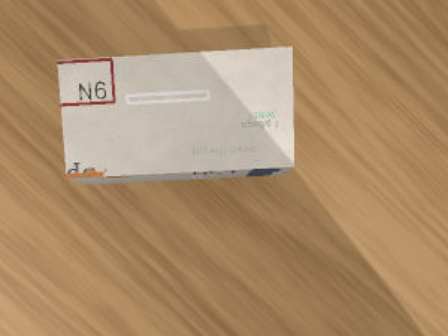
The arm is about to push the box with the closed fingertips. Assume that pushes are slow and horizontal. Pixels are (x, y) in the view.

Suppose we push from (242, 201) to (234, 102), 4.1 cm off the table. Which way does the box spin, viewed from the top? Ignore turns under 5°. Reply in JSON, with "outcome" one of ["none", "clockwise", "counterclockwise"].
{"outcome": "counterclockwise"}
